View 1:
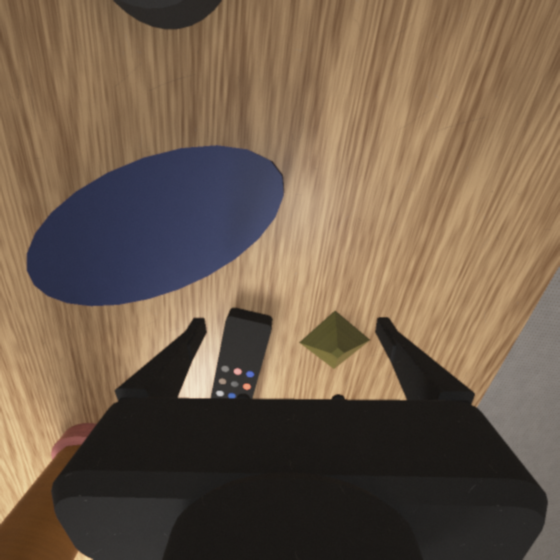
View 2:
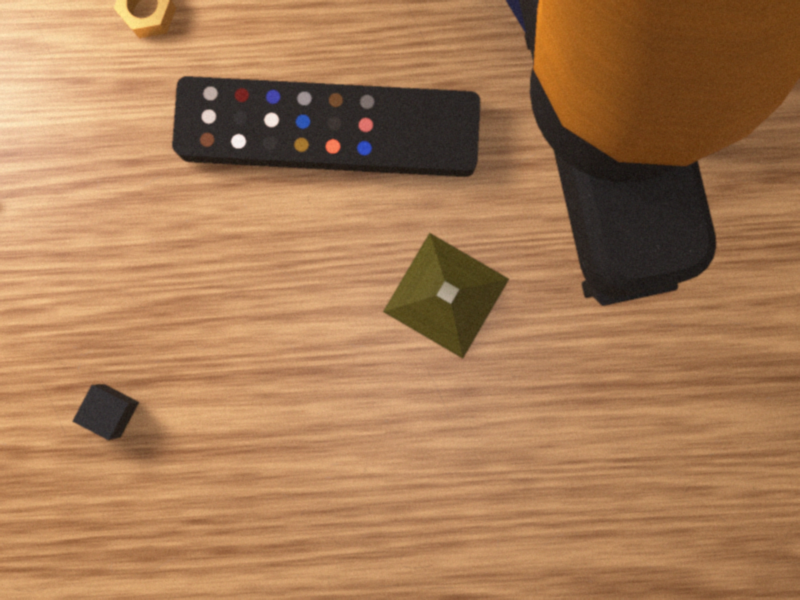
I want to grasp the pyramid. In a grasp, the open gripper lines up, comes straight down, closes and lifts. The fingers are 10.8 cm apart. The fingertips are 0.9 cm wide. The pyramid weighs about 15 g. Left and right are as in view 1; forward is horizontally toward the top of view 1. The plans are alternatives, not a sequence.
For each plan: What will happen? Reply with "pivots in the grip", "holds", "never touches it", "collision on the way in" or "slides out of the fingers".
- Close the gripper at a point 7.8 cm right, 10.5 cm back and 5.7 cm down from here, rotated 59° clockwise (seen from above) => collision on the way in
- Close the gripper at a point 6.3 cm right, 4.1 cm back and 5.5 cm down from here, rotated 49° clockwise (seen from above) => never touches it
